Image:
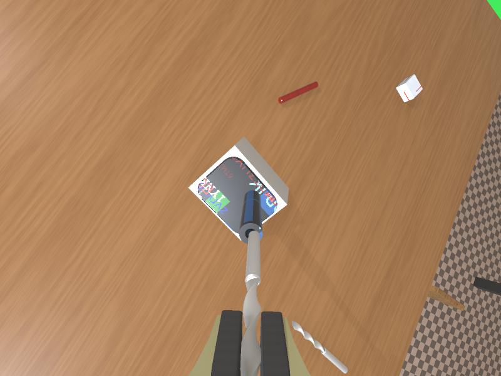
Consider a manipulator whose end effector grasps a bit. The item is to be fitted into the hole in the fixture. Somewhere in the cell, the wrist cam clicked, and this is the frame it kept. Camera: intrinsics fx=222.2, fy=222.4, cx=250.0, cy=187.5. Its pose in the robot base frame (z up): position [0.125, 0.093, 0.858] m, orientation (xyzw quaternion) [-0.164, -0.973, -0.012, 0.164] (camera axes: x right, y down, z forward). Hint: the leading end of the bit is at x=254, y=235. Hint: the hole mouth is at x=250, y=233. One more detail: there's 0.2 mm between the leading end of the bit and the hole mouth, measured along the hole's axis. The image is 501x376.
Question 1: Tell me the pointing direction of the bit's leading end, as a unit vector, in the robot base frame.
[-0.42, -0.19, -0.89]
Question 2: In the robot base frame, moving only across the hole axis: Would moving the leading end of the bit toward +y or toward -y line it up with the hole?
-y
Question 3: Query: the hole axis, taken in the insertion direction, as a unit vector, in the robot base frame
[-0.42, -0.19, -0.89]
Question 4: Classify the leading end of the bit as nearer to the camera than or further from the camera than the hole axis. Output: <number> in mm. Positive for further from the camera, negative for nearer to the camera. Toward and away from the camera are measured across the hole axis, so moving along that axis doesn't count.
1
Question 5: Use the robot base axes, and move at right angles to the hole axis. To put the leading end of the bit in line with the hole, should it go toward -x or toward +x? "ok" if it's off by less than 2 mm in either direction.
ok
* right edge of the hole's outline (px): x=256, y=234
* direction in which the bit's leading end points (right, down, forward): [0.03, -0.29, 0.96]
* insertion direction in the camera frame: [0.02, -0.29, 0.96]
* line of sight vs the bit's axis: 28.8°
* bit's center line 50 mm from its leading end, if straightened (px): x=253, y=306
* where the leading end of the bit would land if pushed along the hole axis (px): x=254, y=235
